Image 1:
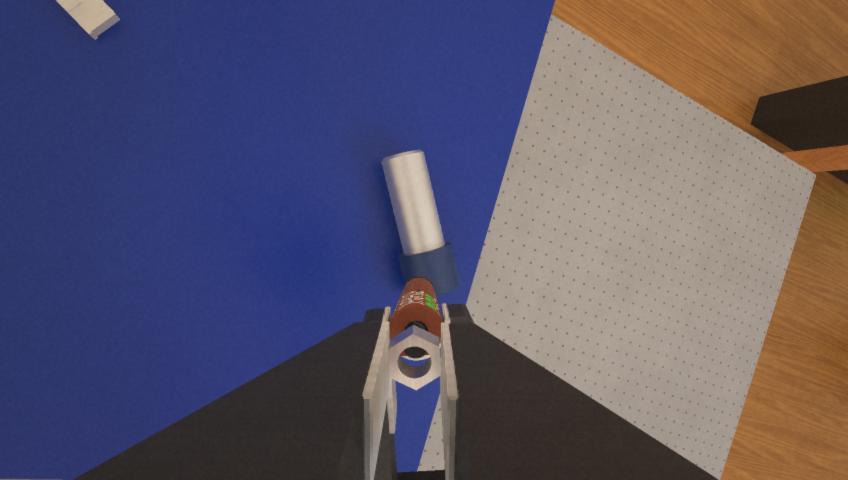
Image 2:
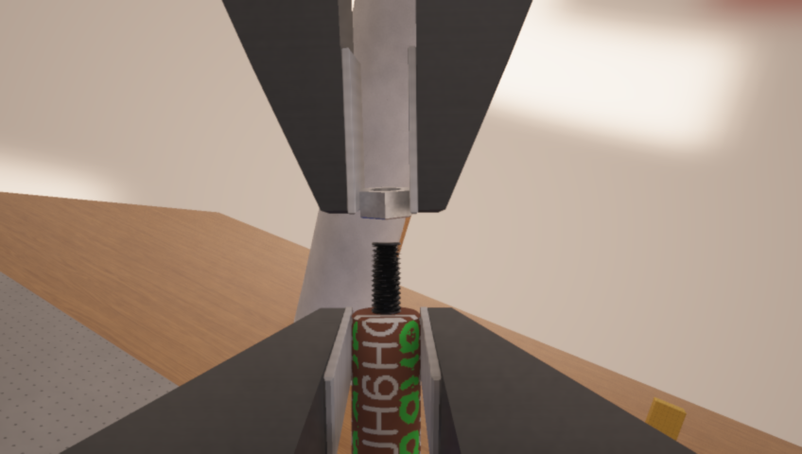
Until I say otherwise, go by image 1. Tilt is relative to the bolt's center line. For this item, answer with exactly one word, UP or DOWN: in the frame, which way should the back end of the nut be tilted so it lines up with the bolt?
UP
